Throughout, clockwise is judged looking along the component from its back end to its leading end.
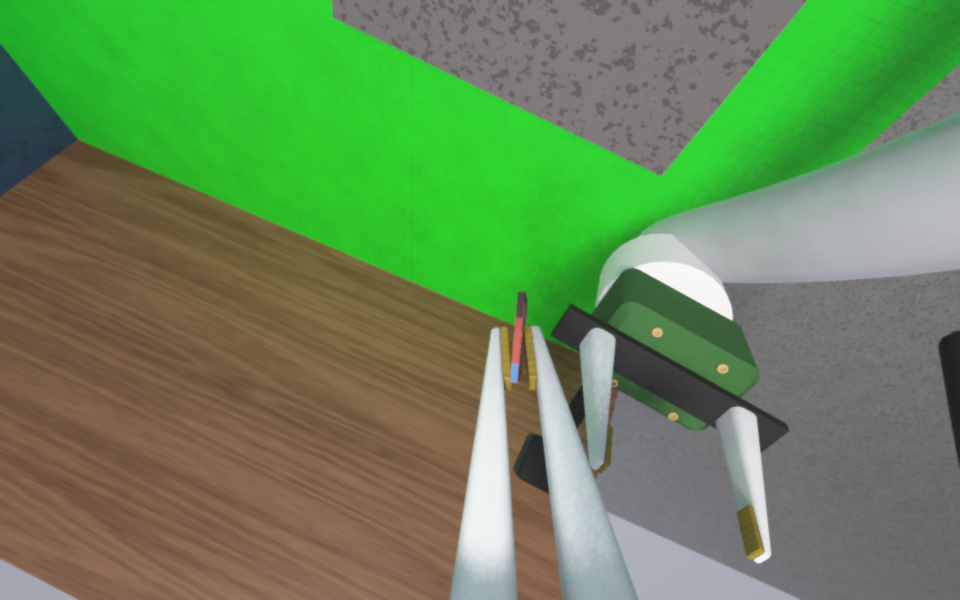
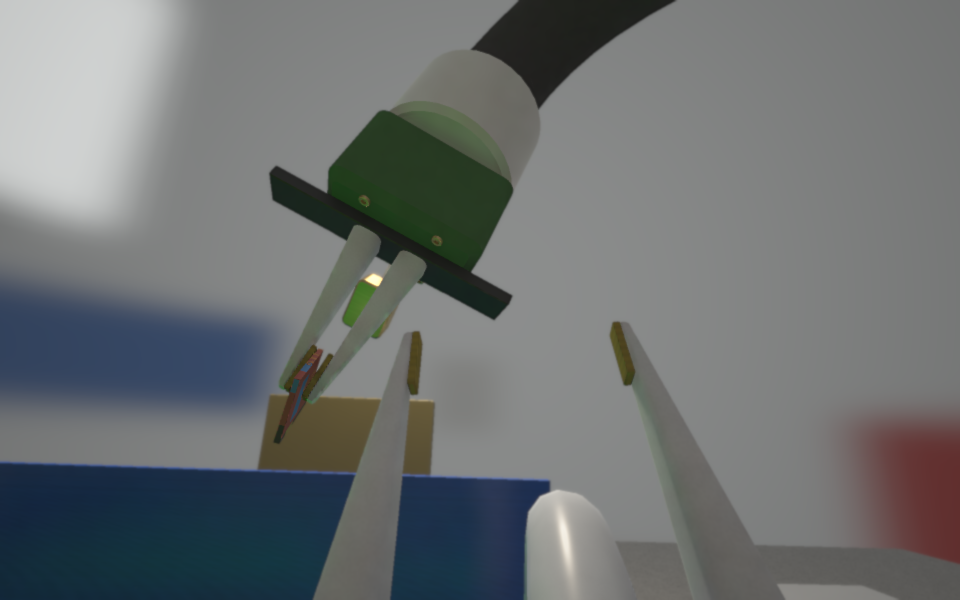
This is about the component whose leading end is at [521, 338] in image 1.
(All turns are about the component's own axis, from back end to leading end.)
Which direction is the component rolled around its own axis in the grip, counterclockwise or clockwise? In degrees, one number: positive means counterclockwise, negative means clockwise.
-8.2
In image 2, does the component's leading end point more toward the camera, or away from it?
Toward
